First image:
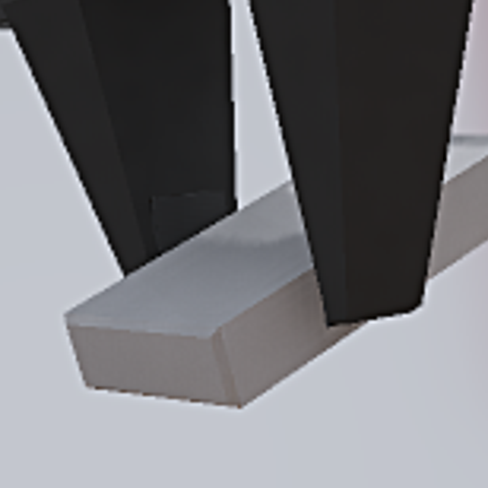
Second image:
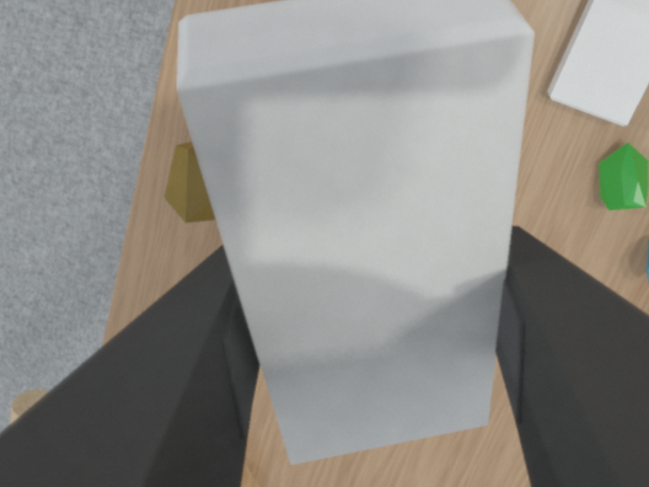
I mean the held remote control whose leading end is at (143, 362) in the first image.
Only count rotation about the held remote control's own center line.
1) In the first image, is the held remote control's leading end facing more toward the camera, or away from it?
Toward

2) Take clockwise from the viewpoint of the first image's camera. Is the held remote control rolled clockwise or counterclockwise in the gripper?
Clockwise
